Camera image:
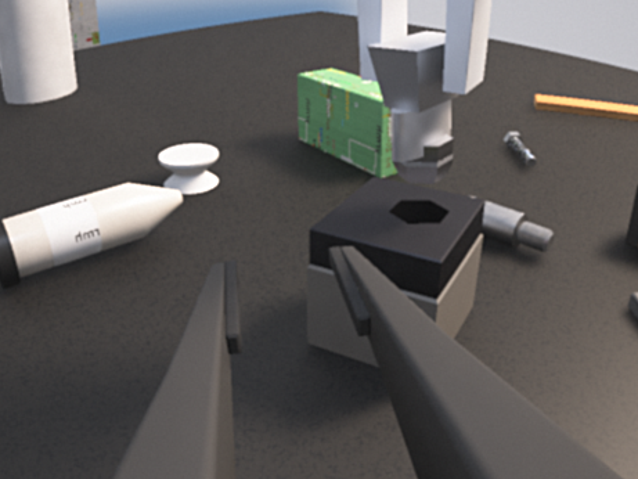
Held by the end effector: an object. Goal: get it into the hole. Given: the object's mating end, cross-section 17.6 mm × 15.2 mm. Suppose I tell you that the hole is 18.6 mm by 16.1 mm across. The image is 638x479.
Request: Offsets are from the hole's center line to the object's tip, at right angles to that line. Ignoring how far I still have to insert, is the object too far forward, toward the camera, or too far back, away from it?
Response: It's too far back.
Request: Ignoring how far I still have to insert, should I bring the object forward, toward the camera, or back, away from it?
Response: I should bring it forward.
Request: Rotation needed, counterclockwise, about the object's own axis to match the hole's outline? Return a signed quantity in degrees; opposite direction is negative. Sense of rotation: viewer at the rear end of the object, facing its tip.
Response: 11
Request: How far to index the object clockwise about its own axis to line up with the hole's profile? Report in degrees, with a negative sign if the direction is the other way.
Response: -11
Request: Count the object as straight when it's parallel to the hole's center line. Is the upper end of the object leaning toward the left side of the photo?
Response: Yes
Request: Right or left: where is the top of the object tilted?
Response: left
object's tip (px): (422, 176)
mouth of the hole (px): (419, 211)
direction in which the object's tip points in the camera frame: [0.08, 0.91, 0.41]
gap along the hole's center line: 10.4 mm
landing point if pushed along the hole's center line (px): (419, 208)
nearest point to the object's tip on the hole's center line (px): (421, 178)
